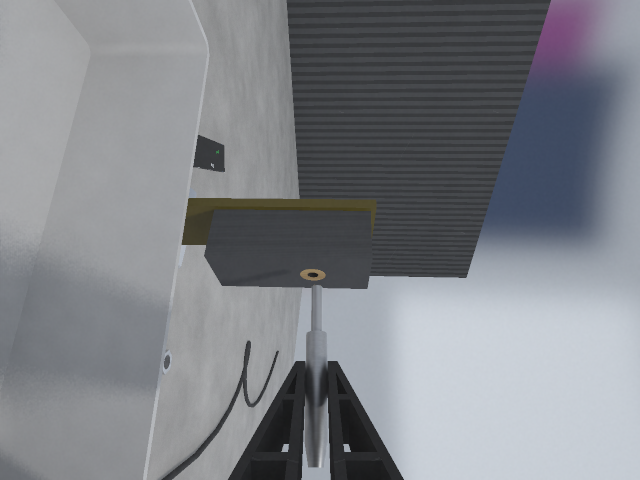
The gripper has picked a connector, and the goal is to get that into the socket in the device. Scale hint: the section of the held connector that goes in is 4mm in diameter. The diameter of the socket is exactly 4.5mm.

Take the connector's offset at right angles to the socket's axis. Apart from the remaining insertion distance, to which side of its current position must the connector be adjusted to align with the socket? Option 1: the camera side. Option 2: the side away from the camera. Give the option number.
2
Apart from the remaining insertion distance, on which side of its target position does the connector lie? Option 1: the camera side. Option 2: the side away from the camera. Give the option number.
1
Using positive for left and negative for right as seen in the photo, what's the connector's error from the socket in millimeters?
-1.8 mm
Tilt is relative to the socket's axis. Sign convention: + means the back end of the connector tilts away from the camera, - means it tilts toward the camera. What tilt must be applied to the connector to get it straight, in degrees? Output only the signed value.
-1.6
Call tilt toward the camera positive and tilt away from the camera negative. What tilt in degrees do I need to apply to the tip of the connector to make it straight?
-1.6°
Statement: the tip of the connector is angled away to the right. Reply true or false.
false
